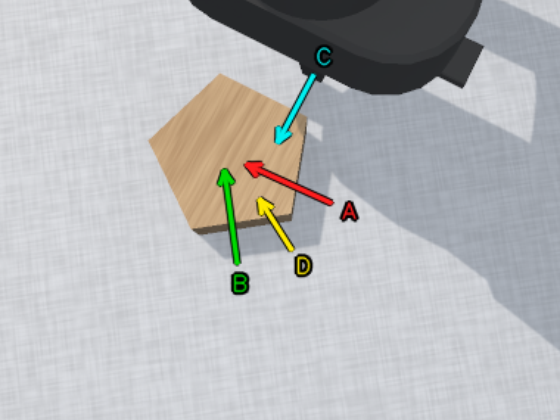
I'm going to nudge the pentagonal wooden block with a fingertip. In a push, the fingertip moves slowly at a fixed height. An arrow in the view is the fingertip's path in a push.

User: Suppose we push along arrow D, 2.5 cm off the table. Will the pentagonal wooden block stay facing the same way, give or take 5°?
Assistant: Yes.
